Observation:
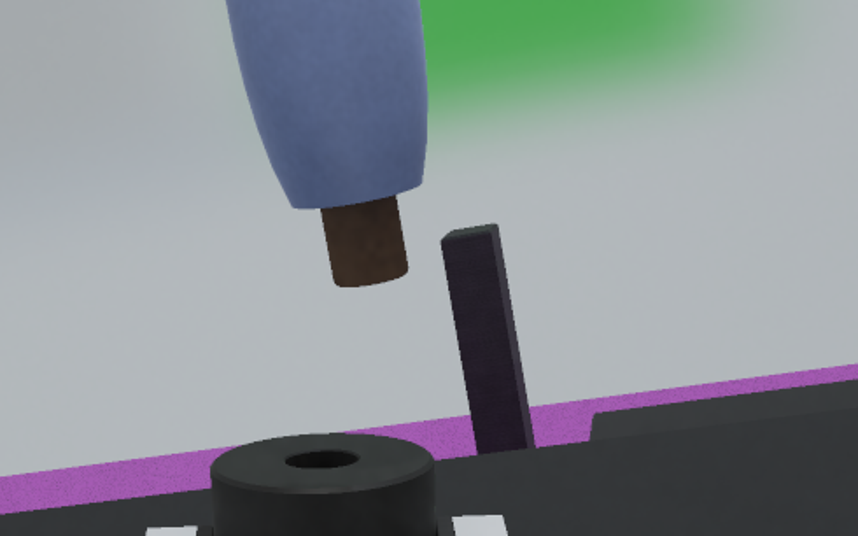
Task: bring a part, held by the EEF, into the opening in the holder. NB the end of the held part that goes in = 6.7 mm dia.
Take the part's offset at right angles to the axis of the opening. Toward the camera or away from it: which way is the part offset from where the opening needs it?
Toward

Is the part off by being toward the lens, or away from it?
Toward the lens, 7.7 mm.

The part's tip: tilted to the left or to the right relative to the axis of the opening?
right

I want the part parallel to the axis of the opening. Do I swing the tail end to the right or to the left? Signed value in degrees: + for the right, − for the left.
8.0

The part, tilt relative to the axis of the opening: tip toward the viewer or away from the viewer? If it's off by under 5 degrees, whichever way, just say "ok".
ok

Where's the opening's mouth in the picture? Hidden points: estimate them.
(321, 458)

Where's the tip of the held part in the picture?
(371, 278)

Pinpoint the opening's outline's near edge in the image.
(321, 468)

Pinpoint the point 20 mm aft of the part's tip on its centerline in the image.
(330, 48)

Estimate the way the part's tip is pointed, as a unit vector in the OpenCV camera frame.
[0.18, 0.96, 0.22]

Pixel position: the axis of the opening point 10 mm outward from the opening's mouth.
(317, 355)

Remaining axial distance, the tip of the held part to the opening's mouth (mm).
18.1 mm

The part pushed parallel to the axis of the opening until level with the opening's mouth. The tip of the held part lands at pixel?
(378, 478)
